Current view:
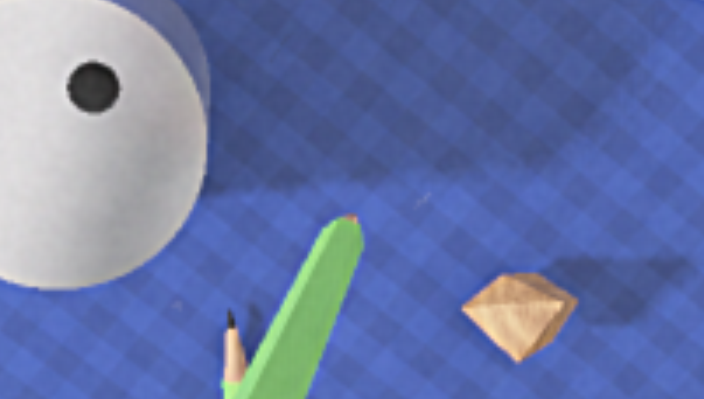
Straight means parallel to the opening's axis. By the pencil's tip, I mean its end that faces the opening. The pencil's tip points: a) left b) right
b

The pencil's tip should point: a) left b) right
a

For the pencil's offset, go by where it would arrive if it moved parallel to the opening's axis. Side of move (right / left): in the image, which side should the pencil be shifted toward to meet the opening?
Left

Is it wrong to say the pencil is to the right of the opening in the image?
No

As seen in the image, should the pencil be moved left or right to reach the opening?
Left

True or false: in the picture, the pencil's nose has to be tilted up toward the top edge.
True

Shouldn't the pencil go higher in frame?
Yes

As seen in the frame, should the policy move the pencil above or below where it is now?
Above

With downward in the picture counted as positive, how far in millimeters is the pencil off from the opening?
+21.9 mm
